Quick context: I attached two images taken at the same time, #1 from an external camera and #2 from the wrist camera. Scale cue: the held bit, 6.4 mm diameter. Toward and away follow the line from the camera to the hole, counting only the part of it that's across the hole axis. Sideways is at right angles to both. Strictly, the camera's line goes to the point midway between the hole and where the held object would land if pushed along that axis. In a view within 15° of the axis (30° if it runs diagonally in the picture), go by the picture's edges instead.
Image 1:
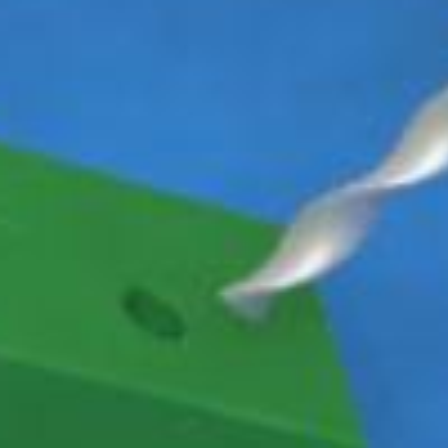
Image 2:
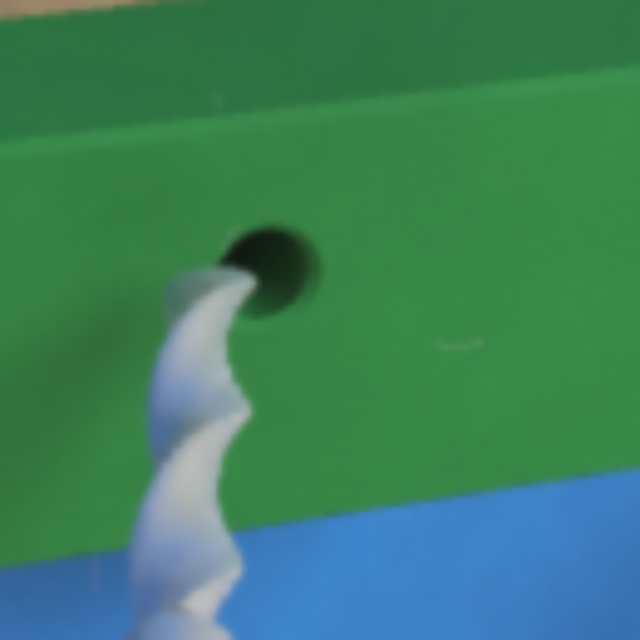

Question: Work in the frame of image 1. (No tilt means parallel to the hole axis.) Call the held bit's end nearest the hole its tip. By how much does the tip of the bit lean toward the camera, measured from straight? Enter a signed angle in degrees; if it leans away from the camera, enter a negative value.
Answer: 10°
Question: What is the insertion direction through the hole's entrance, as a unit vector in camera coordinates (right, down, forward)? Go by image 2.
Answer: [-0.25, -0.62, 0.75]
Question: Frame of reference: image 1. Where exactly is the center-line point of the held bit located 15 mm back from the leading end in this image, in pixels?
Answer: (351, 211)
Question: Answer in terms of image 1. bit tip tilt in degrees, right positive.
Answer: -15
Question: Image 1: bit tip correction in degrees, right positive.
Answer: 15
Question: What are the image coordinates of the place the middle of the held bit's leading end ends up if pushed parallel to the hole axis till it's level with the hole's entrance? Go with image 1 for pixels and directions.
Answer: (213, 345)
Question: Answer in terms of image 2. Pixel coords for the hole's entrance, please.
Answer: (265, 279)
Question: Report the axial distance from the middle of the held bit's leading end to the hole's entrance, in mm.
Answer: 6
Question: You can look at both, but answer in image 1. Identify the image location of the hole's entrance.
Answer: (157, 311)
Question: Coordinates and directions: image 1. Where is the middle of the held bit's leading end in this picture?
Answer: (240, 305)
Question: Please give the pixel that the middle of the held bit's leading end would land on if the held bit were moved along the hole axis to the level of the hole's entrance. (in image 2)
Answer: (186, 249)
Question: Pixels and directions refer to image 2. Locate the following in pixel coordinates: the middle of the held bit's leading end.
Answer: (208, 287)
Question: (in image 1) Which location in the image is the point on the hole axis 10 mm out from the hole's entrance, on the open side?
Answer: (204, 239)
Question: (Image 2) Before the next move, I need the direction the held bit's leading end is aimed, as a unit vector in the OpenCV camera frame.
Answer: [0.06, -0.65, 0.75]
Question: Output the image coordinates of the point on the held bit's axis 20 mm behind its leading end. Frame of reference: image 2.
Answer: (195, 451)
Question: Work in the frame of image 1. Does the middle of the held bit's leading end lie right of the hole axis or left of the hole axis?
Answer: right
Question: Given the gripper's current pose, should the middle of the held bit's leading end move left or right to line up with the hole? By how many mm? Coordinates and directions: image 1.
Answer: 7 mm left
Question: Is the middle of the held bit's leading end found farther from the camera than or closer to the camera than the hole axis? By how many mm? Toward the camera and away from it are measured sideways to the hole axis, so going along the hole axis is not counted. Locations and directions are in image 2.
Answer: 5 mm closer
